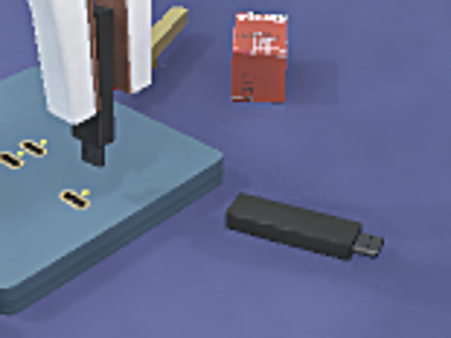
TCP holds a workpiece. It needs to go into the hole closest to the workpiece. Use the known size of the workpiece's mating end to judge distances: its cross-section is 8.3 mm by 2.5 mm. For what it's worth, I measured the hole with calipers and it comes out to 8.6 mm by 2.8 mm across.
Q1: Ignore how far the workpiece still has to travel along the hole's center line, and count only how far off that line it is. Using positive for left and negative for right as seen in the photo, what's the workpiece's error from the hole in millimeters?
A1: -6 mm

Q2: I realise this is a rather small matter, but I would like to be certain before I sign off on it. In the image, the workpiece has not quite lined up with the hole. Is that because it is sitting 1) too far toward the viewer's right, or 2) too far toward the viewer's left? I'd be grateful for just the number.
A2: 1

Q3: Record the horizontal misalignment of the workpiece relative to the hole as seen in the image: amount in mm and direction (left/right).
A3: 6 mm right

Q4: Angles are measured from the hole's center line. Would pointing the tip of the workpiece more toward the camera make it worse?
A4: Yes

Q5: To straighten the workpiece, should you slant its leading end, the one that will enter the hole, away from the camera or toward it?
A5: away

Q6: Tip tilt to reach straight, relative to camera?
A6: 10° away from the camera.
